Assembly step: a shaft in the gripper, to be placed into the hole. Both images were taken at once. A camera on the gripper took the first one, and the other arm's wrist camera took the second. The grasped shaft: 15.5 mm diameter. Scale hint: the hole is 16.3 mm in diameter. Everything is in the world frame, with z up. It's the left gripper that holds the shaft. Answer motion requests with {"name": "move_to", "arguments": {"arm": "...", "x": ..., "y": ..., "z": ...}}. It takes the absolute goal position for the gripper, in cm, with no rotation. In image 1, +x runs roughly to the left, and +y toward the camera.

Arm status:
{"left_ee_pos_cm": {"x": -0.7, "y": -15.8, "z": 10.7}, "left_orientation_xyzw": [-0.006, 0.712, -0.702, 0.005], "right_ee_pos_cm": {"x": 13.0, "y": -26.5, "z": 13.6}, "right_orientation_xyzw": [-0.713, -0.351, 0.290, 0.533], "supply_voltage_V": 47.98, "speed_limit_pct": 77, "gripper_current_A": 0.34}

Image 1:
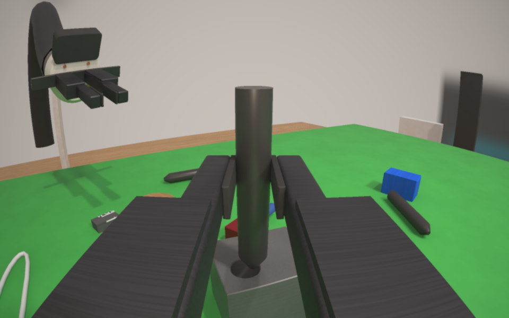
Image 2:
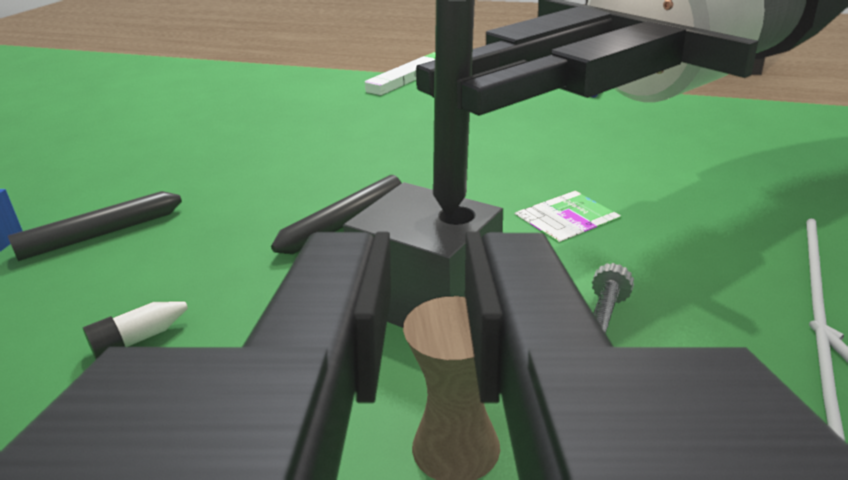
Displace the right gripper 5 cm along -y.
{"name": "move_to", "arguments": {"arm": "right", "x": 13.0, "y": -31.5, "z": 13.6}}
